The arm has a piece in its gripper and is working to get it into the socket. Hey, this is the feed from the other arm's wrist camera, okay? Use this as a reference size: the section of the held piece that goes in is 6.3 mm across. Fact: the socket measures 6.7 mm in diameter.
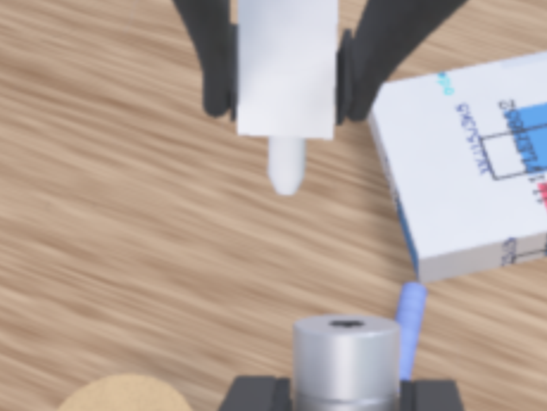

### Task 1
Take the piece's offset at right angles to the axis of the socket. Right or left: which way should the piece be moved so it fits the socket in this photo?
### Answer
right

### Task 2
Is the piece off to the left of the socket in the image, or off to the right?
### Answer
It's off to the left.

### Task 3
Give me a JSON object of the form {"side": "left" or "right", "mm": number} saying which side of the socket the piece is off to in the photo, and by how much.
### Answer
{"side": "left", "mm": 11}

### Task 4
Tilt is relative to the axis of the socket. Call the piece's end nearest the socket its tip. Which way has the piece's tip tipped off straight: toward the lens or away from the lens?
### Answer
Away from the lens, by 8°.

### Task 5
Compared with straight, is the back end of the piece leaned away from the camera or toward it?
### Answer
Toward the camera

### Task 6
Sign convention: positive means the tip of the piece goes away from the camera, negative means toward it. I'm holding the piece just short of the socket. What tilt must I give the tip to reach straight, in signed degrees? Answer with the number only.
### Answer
-8
